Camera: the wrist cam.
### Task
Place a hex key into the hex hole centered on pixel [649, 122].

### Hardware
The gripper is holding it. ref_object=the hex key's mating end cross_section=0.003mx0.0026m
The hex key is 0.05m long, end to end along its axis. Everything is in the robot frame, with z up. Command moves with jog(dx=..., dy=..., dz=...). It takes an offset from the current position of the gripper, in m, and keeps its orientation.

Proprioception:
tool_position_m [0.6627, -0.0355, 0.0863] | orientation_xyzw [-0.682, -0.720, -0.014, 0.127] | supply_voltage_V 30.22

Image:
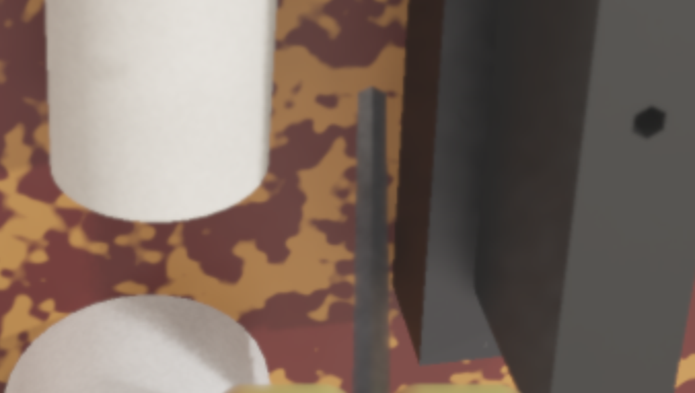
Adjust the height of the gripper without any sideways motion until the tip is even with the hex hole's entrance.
jog(dx=0.0000, dy=0.0000, dz=-0.0005)

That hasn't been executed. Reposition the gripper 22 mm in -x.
jog(dx=-0.0220, dy=0.0000, dz=0.0000)
